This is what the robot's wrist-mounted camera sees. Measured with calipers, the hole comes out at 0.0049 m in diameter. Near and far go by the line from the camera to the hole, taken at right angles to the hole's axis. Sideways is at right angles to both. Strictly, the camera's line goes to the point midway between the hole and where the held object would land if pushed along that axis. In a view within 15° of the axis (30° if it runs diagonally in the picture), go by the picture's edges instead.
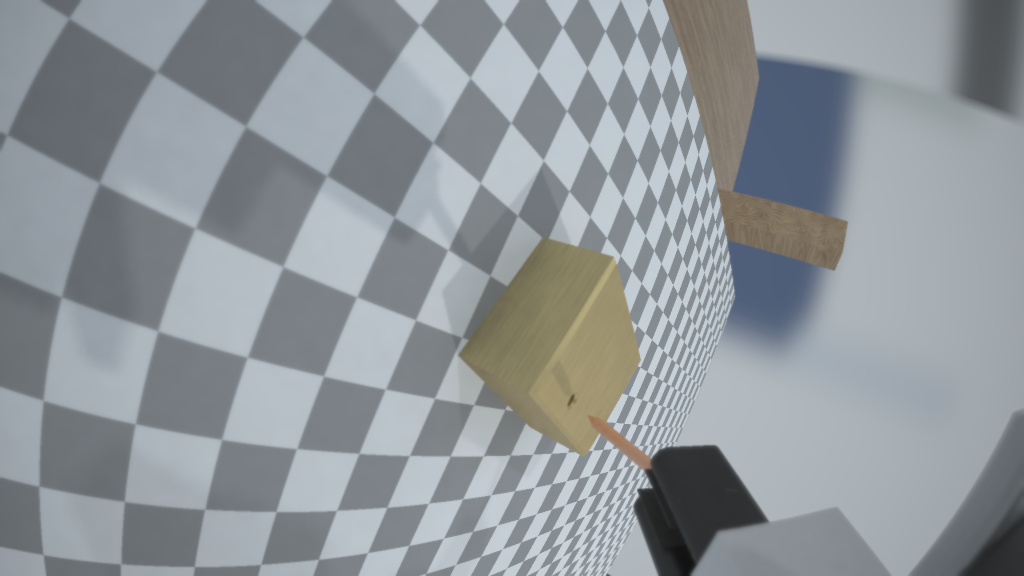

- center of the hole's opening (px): (572, 401)
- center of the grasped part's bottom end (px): (588, 415)
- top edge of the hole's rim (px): (575, 395)
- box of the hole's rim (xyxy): [568, 394, 576, 407]
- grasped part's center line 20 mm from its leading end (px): (619, 441)
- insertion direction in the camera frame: [-0.76, -0.28, 0.59]
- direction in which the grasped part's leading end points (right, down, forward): [-0.36, -0.18, 0.92]
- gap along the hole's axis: 7 mm
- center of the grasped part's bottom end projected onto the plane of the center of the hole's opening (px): (571, 407)
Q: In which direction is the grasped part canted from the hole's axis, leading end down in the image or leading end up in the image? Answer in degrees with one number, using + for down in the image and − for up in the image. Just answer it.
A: -9
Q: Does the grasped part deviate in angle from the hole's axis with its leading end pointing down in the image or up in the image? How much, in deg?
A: 9° up
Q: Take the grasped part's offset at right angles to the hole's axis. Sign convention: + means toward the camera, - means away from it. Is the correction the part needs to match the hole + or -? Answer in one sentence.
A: The correction is +.
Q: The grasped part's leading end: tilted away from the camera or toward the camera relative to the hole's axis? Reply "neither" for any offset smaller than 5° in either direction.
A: away
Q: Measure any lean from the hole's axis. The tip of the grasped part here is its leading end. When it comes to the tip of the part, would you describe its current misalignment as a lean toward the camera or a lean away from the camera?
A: Away
